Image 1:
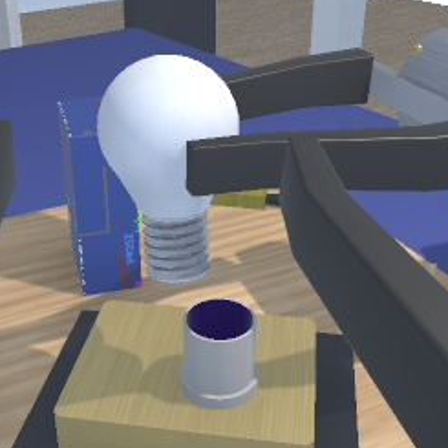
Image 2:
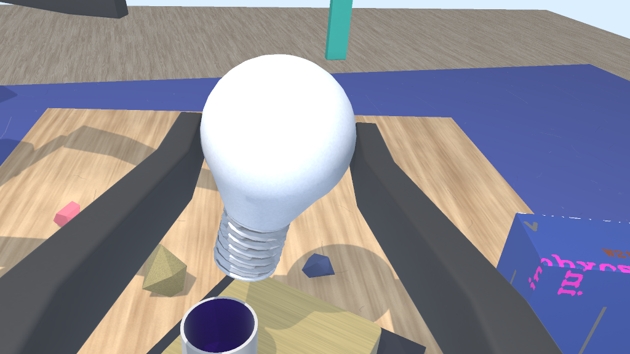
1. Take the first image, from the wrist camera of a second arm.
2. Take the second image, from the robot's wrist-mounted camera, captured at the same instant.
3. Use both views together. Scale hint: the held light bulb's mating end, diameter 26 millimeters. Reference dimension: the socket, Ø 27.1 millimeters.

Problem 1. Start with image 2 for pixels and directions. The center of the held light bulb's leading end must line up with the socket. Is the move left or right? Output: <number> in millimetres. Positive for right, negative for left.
-10.0
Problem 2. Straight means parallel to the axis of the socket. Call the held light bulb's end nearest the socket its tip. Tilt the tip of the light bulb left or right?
Right
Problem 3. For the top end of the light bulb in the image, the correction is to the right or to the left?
left
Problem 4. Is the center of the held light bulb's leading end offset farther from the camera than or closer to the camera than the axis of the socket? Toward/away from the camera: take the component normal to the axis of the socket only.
Farther
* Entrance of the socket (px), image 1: (219, 318)
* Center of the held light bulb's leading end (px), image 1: (179, 270)
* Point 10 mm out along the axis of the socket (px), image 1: (220, 298)
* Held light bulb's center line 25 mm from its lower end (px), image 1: (174, 210)
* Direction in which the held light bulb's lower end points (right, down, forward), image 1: [0.06, 0.95, 0.30]
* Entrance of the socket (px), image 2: (219, 324)
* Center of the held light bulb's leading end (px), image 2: (245, 259)
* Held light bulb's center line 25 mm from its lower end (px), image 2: (258, 209)
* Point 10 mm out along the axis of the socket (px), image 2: (219, 305)
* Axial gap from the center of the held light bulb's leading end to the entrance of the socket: 20.8 mm
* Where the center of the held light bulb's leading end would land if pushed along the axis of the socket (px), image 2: (244, 298)
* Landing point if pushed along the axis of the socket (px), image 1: (179, 314)
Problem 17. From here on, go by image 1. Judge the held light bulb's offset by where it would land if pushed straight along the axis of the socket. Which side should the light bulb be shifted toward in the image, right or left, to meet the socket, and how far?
Right, 16.2 mm
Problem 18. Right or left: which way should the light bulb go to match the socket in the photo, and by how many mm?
Right, 16.2 mm
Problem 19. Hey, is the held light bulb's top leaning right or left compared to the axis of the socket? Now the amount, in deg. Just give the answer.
3.5 degrees left
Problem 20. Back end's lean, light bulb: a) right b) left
b
